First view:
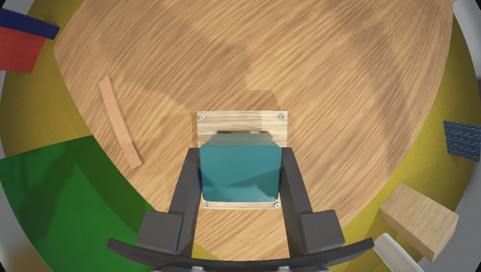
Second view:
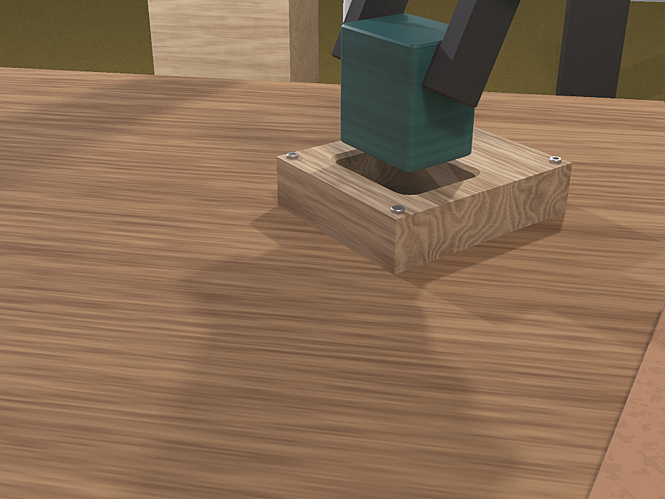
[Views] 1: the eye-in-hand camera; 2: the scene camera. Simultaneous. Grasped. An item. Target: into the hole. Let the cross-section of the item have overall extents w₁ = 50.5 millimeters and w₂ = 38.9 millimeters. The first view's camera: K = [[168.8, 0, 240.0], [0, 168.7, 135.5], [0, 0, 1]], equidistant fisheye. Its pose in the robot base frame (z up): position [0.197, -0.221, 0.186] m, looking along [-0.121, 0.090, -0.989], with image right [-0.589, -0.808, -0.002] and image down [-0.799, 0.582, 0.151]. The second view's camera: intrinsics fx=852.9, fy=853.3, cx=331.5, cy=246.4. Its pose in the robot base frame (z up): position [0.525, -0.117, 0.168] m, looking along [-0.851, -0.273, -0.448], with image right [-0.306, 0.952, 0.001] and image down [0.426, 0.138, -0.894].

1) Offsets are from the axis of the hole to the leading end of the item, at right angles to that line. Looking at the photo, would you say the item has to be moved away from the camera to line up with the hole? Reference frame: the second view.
Yes
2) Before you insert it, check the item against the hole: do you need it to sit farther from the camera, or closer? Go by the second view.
Farther
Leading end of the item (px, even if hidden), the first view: [240, 154]
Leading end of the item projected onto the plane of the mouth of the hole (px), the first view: [240, 152]
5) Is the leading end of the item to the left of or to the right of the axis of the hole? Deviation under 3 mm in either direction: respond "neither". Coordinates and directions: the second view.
neither
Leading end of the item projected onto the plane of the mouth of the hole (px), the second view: [403, 166]
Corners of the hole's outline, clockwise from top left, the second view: [330, 157], [401, 139], [481, 172], [407, 195]
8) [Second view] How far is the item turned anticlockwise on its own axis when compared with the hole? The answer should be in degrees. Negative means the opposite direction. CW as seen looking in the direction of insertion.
0
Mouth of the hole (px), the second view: [404, 165]
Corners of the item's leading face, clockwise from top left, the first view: [214, 134], [267, 134], [265, 172], [215, 172]
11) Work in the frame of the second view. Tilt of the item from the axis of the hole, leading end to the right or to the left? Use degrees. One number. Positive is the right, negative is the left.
0
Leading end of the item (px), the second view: [404, 148]
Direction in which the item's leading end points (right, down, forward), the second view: [0.00, 0.89, 0.46]
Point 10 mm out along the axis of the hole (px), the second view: [404, 144]
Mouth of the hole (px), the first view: [242, 153]
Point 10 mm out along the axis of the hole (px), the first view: [242, 156]
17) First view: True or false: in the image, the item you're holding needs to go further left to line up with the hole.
False
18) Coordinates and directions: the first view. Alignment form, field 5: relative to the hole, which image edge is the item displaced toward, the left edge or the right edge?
Left edge
